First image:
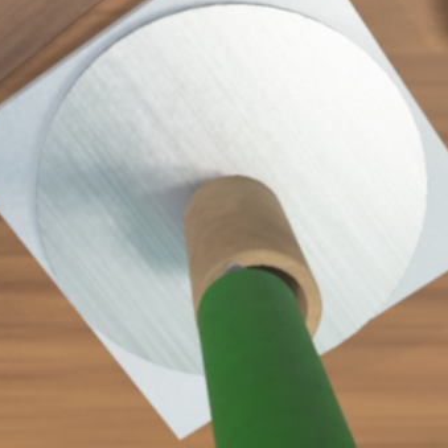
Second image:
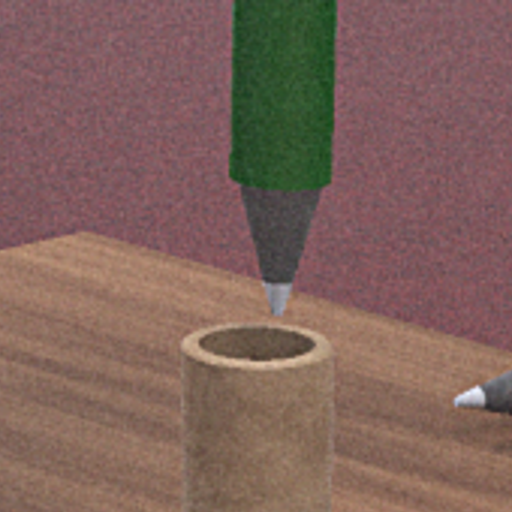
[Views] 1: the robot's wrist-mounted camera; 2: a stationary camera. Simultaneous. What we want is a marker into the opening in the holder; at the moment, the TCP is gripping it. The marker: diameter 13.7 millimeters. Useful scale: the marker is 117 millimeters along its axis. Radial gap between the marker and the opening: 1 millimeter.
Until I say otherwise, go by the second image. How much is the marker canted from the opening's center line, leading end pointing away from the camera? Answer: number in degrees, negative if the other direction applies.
-1
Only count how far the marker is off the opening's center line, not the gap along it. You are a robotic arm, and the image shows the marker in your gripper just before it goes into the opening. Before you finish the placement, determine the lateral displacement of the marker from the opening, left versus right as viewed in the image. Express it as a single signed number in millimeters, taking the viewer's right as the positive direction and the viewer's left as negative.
+2.7 mm
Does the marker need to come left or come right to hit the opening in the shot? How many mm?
Left, 2.7 mm
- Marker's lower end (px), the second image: [277, 314]
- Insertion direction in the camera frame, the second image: [-0.06, 0.92, 0.39]
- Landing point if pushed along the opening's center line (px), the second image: [277, 325]
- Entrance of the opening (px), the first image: [258, 310]
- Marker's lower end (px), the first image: [233, 266]
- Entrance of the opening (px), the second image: [257, 343]
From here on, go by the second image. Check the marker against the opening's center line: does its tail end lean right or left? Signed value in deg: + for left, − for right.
-1
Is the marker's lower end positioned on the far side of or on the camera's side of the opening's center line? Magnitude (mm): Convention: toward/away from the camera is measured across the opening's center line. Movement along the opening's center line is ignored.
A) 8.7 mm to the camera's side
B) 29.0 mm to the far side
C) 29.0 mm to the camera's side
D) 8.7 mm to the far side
D
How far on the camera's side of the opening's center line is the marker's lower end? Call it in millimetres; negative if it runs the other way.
-8.7
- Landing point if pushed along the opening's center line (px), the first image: [232, 262]
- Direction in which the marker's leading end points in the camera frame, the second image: [-0.08, 0.93, 0.37]
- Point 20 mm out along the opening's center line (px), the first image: [276, 373]
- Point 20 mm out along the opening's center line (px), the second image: [257, 198]
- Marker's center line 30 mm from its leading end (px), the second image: [282, 96]
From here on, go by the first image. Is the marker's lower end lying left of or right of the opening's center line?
Left
